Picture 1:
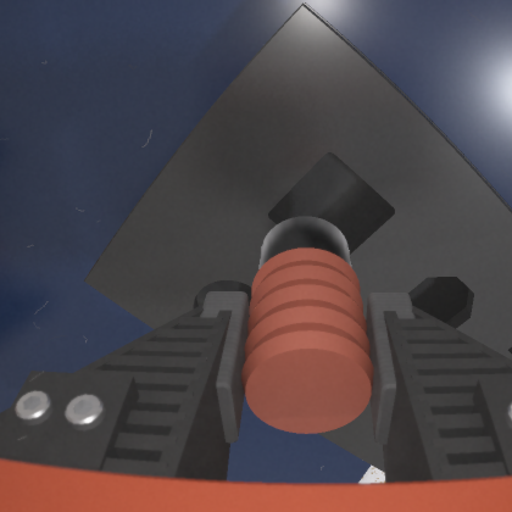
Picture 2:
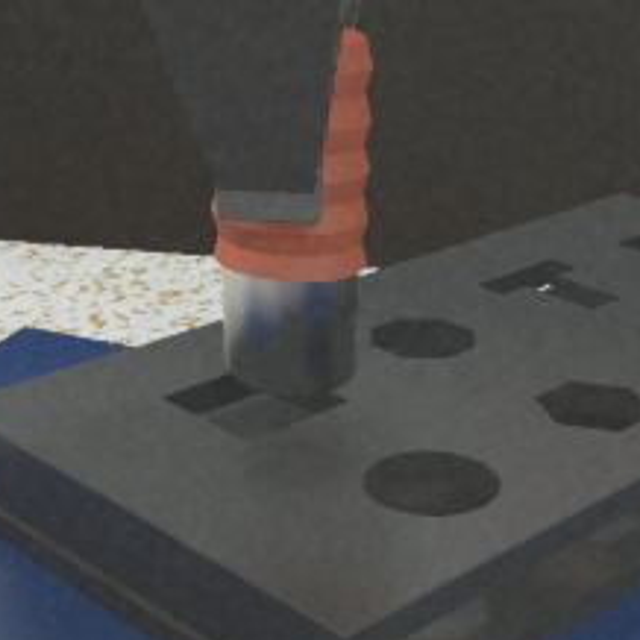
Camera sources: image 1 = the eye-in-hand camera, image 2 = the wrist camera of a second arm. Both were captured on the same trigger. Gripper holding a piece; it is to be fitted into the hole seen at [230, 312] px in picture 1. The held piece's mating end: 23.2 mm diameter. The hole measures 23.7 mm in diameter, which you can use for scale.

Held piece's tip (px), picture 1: (304, 253)
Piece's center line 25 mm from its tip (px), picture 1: (306, 311)
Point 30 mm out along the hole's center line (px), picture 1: (214, 379)
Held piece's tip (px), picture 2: (291, 371)
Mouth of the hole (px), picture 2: (431, 482)
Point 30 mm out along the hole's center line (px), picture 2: (437, 296)
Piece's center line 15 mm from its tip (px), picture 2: (290, 281)
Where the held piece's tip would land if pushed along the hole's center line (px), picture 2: (294, 417)
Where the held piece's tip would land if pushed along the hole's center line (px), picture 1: (305, 238)

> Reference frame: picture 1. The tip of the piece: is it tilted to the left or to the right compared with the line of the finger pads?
Left

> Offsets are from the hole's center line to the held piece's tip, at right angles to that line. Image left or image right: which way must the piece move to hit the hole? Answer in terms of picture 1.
Image left

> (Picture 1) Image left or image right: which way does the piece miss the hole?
Image right

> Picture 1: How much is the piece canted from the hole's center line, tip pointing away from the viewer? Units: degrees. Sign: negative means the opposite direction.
-2

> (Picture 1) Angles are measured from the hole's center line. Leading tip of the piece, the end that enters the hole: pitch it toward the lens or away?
Away

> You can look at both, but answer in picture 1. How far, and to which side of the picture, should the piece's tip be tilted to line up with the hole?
3° to the right

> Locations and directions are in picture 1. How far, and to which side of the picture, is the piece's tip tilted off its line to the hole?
3° to the left

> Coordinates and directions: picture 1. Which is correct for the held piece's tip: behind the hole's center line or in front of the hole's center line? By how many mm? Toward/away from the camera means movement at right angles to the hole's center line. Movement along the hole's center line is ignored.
30 mm in front

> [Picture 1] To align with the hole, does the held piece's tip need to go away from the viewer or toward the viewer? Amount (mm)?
30 mm away
